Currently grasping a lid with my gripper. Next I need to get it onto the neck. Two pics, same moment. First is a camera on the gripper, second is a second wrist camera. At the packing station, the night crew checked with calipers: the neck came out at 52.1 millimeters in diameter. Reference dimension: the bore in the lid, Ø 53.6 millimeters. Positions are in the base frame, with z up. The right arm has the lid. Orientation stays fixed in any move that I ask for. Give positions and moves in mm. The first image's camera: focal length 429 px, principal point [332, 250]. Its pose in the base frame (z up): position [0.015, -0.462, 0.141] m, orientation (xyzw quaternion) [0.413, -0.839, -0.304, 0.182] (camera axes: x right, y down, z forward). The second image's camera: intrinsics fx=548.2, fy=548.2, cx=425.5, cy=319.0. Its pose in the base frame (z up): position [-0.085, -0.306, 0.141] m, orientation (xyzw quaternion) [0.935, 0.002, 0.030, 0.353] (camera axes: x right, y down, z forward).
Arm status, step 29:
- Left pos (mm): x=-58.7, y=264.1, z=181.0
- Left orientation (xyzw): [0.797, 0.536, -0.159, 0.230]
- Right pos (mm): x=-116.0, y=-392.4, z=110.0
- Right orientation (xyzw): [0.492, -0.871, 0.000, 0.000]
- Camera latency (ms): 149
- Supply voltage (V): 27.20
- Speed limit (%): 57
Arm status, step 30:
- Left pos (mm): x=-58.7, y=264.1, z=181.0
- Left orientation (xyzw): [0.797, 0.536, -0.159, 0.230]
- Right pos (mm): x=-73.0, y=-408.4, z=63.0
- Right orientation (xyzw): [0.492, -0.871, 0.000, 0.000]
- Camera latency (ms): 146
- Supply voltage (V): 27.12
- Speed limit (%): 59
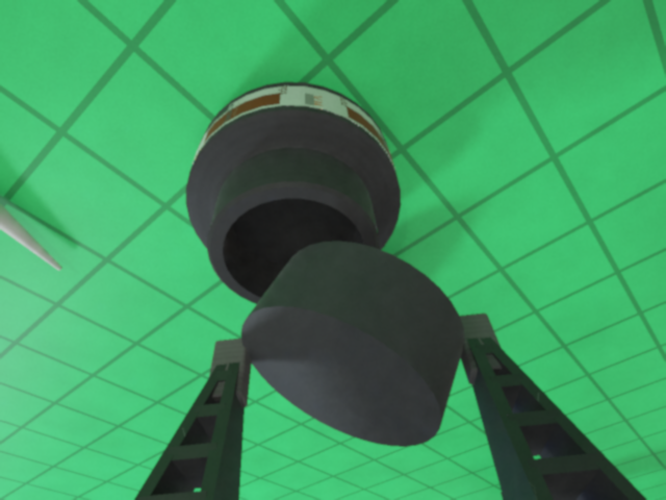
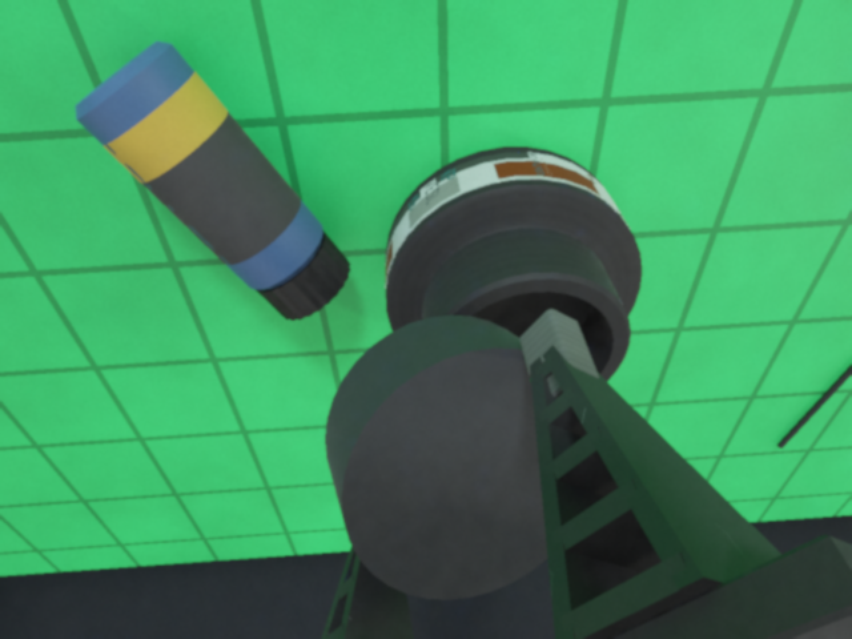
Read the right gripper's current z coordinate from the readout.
63.0 mm
